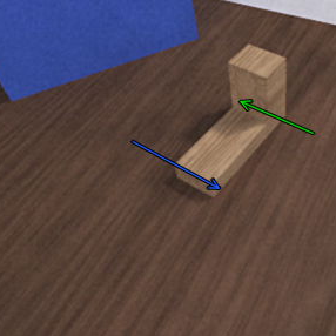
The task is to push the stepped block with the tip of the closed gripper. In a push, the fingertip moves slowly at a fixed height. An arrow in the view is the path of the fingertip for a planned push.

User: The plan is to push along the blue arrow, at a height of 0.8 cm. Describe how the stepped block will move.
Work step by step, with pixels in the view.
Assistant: The push goes from (132, 141) to (218, 188).
In the view, it goes mostly right.
The center of mass is at (245, 113). Projected to the push's height, it's at (245, 122).
The push's line passes below the center of mass.
Pushing right, below the center of mass, turns it counterclockwise.
Answer: It slides, and turns counterclockwise by about 35° (seen from above).
